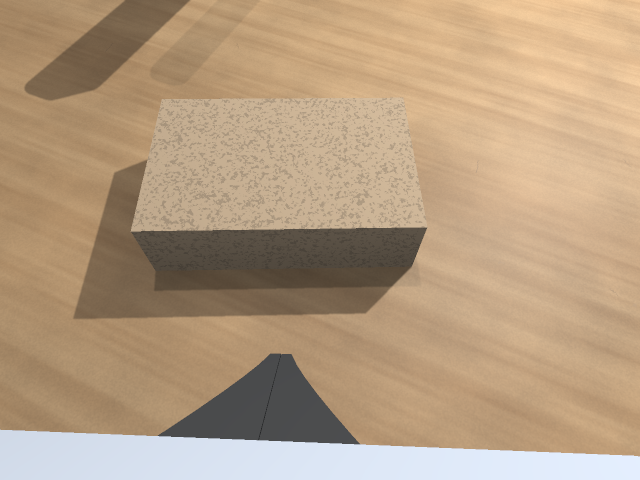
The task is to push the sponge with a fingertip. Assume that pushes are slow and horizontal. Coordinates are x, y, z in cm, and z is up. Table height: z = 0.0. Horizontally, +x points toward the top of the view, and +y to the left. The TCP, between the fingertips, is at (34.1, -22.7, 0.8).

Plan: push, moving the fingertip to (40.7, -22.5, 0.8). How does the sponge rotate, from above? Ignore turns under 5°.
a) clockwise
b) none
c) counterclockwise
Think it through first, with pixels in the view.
The push goes from (280, 371) to (282, 213).
In the view, it goes mostly up.
The center of mass is at (284, 181). Projected to the push's height, it's at (284, 191).
The push's line passes through the center of mass.
Pushing up, through the center of mass, slides it with almost no turn.
Answer: b

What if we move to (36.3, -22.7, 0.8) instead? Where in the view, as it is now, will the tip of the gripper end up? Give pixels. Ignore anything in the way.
(283, 310)
